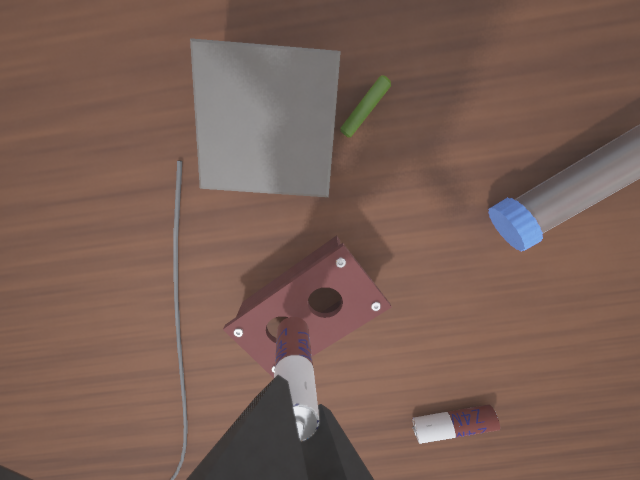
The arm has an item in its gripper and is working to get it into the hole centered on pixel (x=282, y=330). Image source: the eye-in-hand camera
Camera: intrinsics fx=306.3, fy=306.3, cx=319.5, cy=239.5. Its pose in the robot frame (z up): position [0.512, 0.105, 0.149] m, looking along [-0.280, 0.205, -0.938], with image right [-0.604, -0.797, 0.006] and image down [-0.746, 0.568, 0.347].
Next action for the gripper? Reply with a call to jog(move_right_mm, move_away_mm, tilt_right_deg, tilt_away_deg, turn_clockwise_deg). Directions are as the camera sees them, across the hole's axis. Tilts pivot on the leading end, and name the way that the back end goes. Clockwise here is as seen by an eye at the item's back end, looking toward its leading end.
jog(-4.7, 7.8, -5, 5, 0)
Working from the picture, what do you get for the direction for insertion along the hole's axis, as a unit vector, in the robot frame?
[0.00, 0.00, -1.00]
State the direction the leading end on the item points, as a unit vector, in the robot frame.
[-0.01, 0.12, -0.99]
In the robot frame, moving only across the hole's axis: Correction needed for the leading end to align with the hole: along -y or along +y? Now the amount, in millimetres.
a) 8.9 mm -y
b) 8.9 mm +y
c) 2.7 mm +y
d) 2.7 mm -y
b
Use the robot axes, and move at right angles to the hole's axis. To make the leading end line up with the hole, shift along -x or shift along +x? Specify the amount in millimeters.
2.0 mm -x
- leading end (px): x=292, y=330
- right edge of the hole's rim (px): x=299, y=332
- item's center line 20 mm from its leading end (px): x=293, y=359
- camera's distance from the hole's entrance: 15.7 cm
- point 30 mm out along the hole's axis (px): x=274, y=378
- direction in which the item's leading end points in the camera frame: [-0.10, -0.27, 0.96]
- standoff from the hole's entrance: 9.2 mm
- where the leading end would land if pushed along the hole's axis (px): x=294, y=318
